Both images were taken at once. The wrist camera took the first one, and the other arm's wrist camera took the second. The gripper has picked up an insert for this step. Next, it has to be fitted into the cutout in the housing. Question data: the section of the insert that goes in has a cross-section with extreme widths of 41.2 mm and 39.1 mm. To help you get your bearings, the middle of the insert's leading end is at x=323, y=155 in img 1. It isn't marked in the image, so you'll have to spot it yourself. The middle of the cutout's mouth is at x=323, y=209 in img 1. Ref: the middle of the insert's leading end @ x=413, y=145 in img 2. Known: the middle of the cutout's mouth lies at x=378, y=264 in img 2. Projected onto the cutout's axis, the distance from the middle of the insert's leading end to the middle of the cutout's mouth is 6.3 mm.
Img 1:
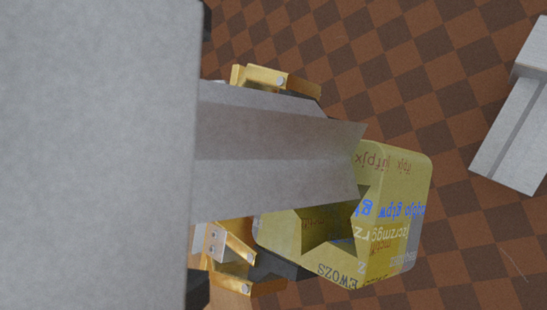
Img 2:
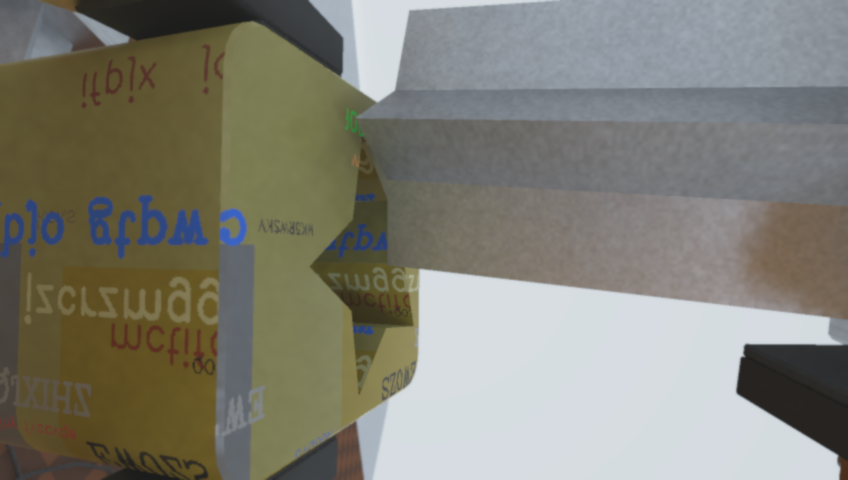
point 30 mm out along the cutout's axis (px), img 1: x=269, y=210
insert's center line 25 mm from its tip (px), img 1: x=276, y=155
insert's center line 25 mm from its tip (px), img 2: x=561, y=150
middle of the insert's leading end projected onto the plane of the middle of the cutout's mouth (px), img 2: x=380, y=147
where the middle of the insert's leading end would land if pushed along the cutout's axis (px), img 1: x=333, y=157

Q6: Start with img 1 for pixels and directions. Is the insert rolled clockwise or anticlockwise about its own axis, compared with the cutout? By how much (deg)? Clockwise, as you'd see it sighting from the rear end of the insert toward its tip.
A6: 2° anticlockwise

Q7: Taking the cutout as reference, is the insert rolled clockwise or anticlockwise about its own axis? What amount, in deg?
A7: 2° anticlockwise

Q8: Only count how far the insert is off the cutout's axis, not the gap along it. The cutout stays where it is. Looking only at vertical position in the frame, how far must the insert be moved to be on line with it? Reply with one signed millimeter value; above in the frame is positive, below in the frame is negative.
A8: -20 mm

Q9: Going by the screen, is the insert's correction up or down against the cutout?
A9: The correction is down on the screen.

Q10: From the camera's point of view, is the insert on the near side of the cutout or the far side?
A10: The near side.

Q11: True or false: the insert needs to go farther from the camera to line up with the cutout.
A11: True

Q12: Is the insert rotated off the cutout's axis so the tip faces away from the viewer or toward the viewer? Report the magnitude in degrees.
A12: 1° toward

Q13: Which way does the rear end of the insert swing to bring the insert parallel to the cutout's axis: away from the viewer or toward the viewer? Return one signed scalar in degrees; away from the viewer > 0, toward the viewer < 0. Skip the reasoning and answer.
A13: -1

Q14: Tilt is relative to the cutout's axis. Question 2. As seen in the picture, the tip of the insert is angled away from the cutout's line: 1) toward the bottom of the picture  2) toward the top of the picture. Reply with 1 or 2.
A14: 2

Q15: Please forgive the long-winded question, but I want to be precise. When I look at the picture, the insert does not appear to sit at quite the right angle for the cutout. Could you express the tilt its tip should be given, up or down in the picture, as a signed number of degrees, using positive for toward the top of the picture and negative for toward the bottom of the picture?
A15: -5°
